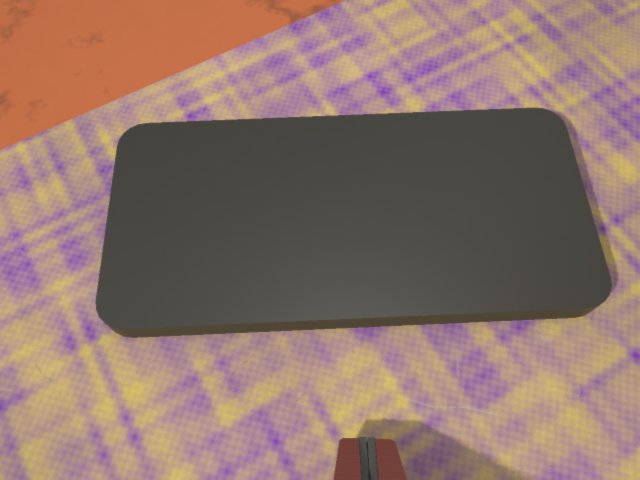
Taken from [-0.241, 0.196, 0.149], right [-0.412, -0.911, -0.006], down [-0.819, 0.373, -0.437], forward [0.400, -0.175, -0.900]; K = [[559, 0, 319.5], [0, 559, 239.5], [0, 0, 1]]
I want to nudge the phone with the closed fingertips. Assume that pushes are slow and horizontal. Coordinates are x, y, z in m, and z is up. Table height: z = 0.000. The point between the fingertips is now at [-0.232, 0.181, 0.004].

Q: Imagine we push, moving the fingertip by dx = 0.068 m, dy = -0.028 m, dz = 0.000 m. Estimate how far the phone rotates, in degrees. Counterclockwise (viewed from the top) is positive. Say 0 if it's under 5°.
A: 0

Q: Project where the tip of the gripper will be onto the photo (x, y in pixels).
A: [347, 188]

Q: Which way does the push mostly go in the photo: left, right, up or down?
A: up

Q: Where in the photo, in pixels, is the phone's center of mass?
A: [348, 214]

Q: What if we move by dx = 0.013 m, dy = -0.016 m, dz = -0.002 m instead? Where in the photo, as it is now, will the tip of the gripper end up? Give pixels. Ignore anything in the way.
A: [396, 373]

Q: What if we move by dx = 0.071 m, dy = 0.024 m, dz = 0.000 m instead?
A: [182, 246]
